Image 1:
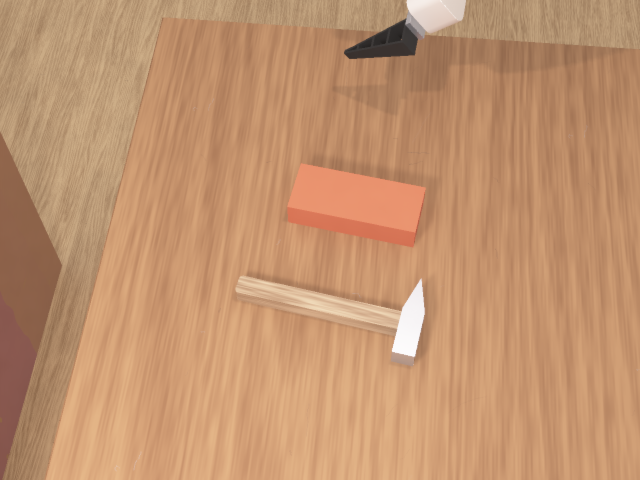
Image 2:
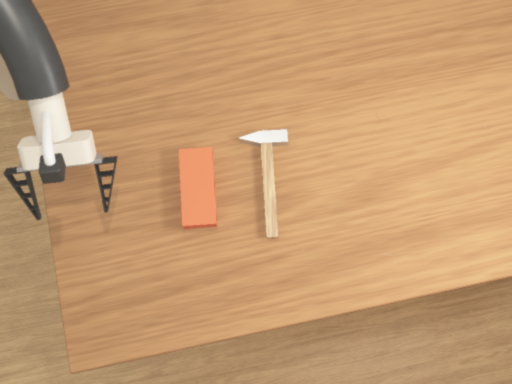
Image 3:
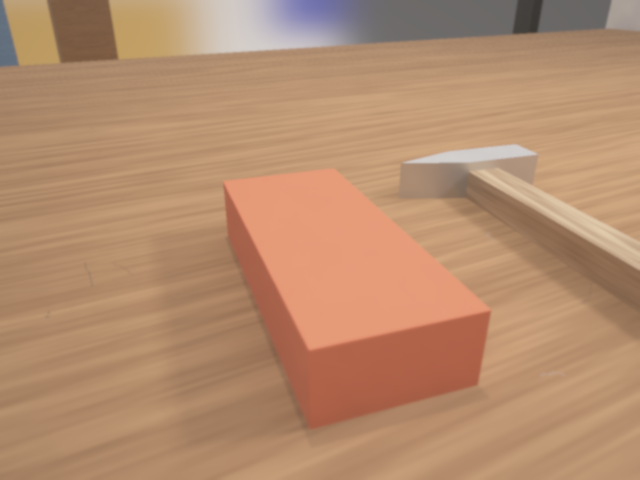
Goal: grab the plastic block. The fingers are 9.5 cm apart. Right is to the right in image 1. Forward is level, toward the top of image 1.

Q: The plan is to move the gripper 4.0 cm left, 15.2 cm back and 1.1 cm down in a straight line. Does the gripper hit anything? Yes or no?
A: No
